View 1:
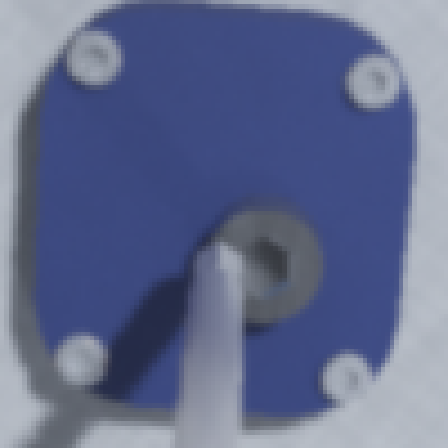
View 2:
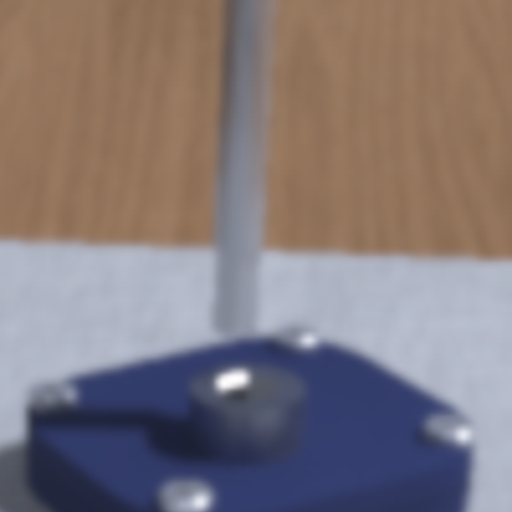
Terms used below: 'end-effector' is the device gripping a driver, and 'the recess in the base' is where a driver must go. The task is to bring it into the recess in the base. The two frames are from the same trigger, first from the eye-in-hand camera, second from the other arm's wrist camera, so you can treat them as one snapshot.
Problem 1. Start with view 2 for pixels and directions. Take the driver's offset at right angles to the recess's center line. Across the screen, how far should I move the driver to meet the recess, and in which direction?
1.8 mm to the right
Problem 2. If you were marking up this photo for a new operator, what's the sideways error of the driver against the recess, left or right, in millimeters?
Left, 1.8 mm
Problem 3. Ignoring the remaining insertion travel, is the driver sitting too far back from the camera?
Yes.
